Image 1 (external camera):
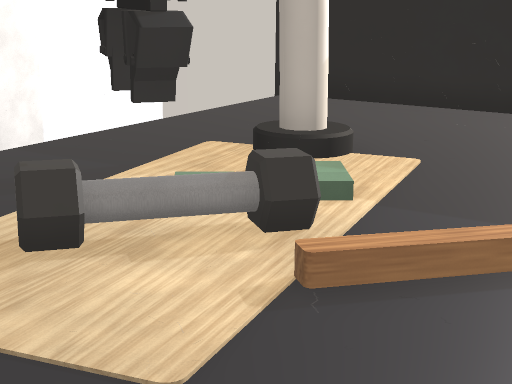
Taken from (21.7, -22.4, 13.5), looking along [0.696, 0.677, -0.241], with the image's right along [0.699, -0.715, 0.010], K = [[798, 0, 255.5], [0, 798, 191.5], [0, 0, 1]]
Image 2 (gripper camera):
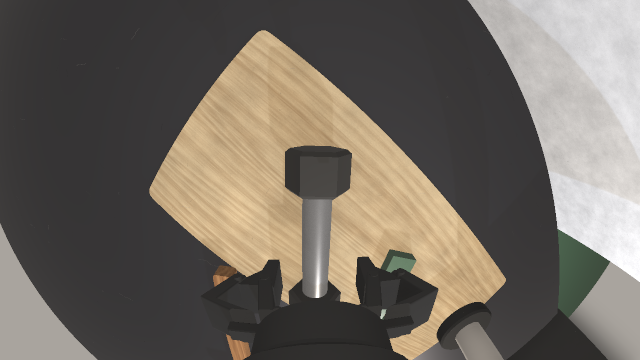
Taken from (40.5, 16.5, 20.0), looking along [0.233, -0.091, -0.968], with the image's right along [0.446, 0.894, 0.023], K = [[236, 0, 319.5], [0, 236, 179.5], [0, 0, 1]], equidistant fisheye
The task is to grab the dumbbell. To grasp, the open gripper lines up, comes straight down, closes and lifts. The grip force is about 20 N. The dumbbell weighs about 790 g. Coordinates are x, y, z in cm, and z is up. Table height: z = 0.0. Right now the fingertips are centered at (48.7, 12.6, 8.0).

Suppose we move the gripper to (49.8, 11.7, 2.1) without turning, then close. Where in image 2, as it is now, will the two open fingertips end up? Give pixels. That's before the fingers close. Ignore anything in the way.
(286, 246) and (340, 244)

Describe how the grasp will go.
It's held firmly, and lifts cleanly.
